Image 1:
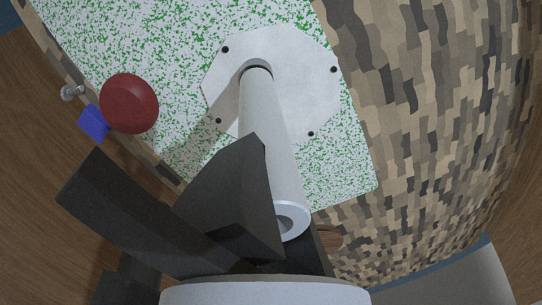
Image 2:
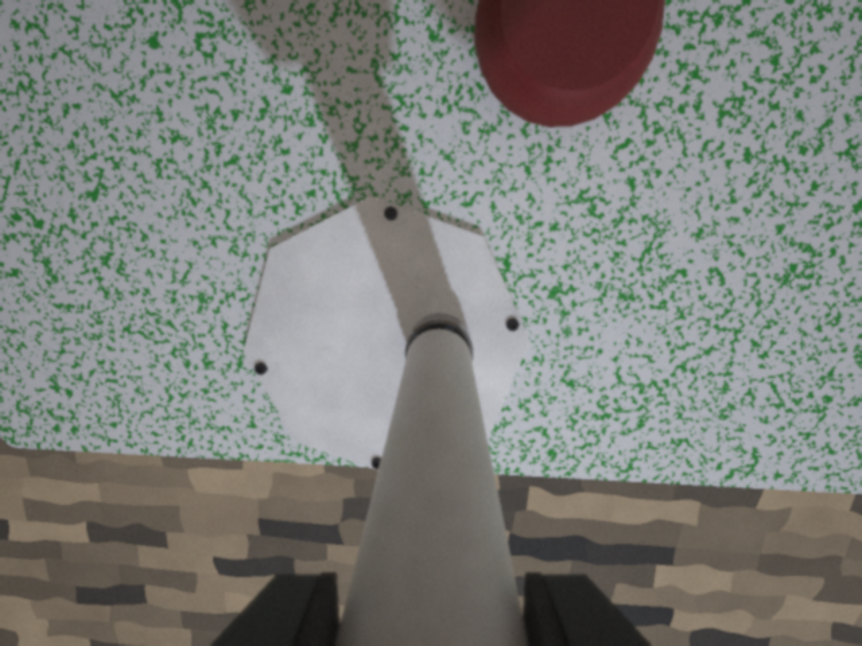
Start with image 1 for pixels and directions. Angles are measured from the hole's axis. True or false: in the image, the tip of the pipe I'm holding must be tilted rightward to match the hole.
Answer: True

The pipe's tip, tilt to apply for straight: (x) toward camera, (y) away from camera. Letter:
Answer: x
